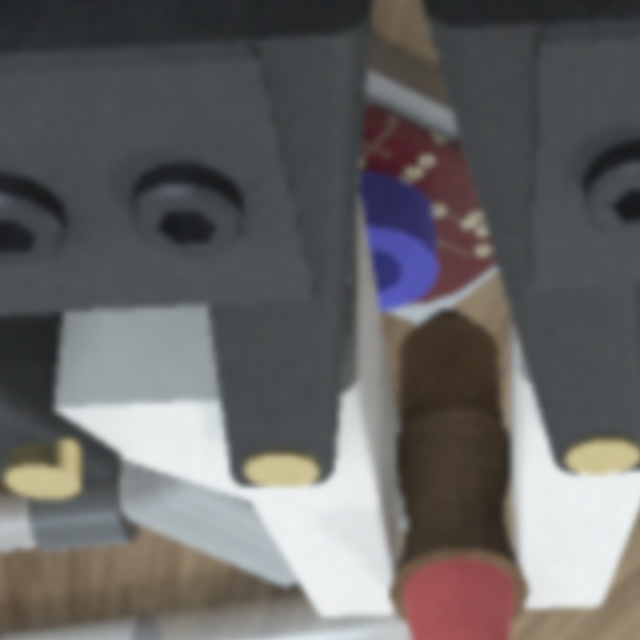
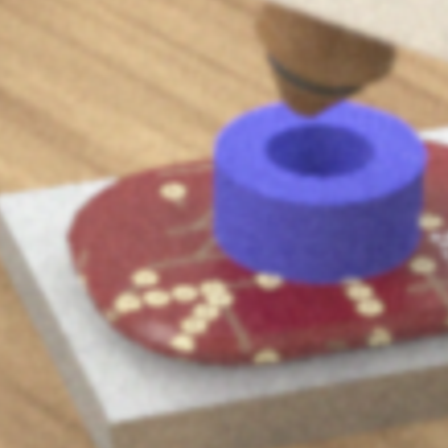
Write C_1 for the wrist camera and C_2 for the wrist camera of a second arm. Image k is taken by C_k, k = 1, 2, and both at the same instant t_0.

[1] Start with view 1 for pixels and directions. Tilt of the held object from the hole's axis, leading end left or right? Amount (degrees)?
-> right, 1°

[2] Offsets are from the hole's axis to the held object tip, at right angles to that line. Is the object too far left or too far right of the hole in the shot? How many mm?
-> Right, 7.8 mm

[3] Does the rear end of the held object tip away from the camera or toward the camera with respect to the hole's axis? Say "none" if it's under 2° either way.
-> toward

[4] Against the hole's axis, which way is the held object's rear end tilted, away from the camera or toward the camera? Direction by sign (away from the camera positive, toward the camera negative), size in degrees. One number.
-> -16

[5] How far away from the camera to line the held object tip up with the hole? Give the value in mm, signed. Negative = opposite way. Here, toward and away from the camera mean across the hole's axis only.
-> 3.3
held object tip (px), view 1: [447, 318]
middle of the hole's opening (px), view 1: [364, 272]
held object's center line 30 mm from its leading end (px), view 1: [457, 563]
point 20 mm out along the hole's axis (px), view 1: [370, 451]
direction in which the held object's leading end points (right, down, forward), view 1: [-0.03, -0.79, 0.61]
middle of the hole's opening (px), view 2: [319, 150]
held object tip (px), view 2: [302, 105]
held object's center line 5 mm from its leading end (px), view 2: [324, 44]
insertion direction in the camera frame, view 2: [-0.02, 0.82, 0.57]
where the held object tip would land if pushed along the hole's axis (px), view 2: [299, 211]
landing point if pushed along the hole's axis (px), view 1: [442, 248]
